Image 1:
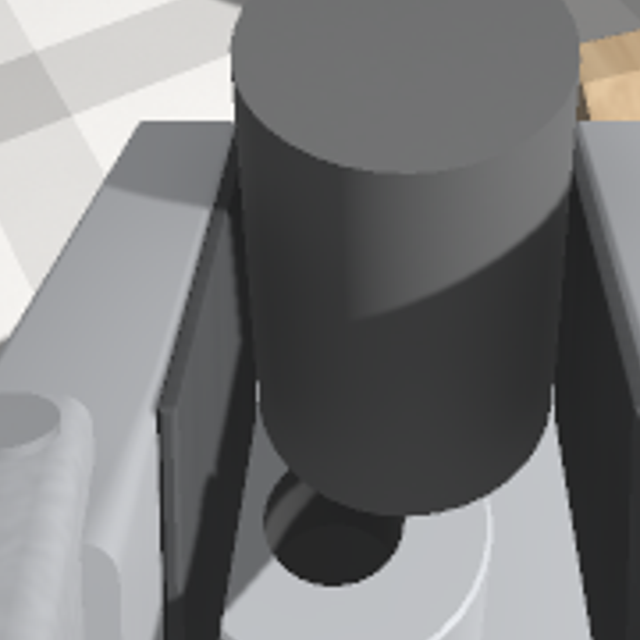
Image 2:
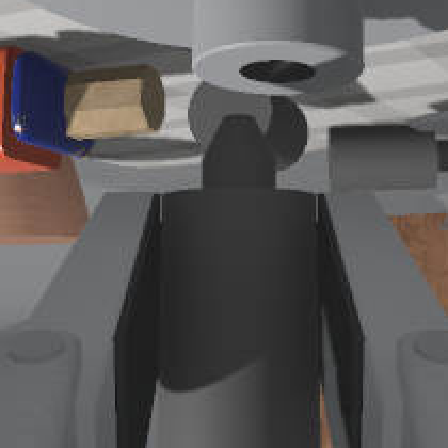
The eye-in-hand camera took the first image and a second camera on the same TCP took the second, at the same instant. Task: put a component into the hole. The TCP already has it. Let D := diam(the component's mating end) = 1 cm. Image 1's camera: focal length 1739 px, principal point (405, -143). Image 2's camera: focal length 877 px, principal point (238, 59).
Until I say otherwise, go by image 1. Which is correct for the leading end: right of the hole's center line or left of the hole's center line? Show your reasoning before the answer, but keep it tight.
Leading end at (405, 474), hole at (334, 518)
Gap along the axis ≈ 6.7 mm
Pushed straight in, it lands at (403, 521)
Its miss has a component of 69.0 px right
Scale that way ≈ 13.24 px/mm
Offset = 69.0 / 13.24 = 5.2 mm
Final answer: Right
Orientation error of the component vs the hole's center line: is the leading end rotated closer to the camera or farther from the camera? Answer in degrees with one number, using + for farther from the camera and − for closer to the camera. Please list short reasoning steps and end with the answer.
If it were straight, the component would be seen about 30° from end-on
It's seen about 34° from end-on
Its rear end leans 34 - 30 = 4° farther from the camera, so its leading end points closer to the camera
Final answer: -4
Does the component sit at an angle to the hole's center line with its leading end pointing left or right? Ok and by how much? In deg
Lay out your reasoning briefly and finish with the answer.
Leading end at (405, 474)
30 mm back along its center line: (405, 193)
If it were straight, that would be at (417, 215)
The difference has a component of 12.3 px left
At about 16.04 px/mm, that's 12.3 / 16.04 = 0.8 mm
Its rear end leans asin(0.8 / 30) = 2° that way, so its leading end points right
Final answer: 2° right
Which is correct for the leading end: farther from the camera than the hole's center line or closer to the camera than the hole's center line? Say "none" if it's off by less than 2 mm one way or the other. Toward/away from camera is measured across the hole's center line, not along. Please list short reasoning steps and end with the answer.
Image 1: leading end at (405, 474), hole at (334, 518)
Image 2: leading end at (238, 117), hole at (277, 71)
Let g be the gap along the axis, d the offset away from image 1's camera, and s the offset to the right in image 1
s ≈ 5.2 mm
In image 1 it looks 2.9 mm out along the axis: 0.48 g + 0.87 d - 0.03 s = 2.9
In image 2 it looks 6.3 mm out along the axis: 0.95 g + 0.3 d - 0.01 s = 6.3
Solving: g = 6.8 mm, d = -0.2 mm
Final answer: none
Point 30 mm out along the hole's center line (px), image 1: (333, 277)
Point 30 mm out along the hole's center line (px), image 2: (274, 294)
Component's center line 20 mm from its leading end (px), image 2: (238, 267)
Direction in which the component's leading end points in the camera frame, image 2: [0.00, -0.97, 0.25]
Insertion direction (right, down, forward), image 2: [0.03, -0.95, 0.31]
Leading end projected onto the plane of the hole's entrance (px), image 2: (240, 70)
